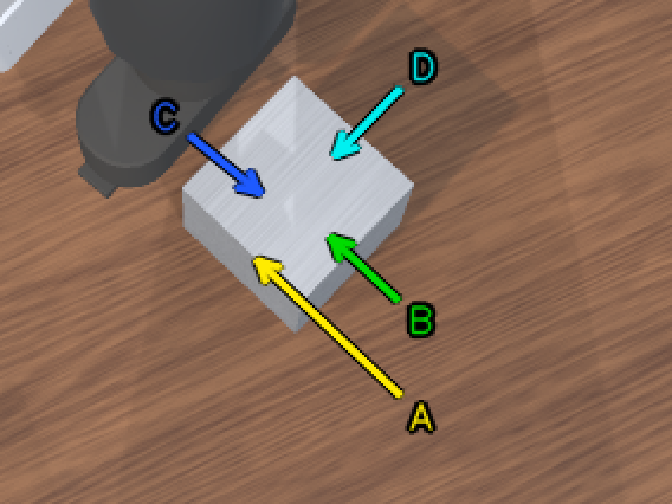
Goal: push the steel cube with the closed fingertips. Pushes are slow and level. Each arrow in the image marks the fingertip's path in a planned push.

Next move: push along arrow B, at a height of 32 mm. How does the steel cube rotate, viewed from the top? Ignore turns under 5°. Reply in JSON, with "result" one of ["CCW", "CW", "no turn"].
{"result": "no turn"}
